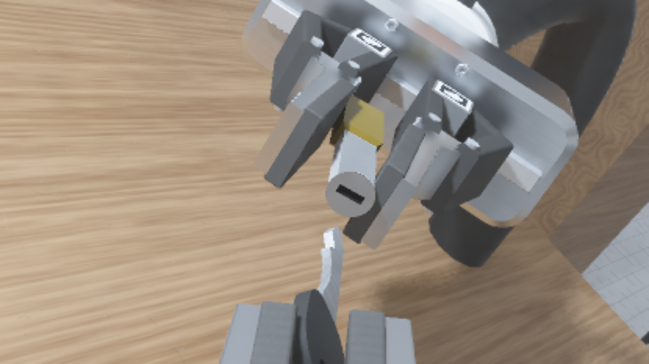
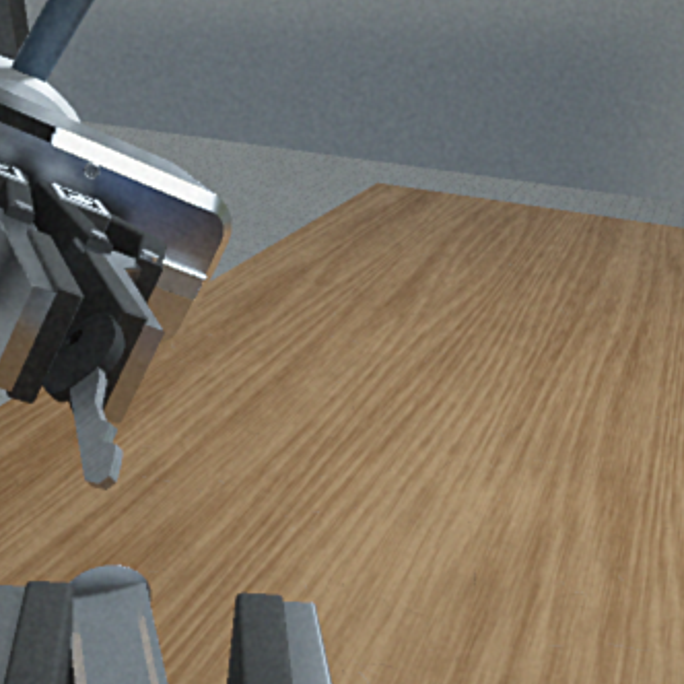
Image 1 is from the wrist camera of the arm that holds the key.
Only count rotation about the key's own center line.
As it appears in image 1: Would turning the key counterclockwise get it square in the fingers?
No
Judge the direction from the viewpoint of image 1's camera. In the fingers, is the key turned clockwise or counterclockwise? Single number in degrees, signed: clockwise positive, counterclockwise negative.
-25
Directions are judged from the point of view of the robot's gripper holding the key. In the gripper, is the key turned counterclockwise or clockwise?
Counterclockwise
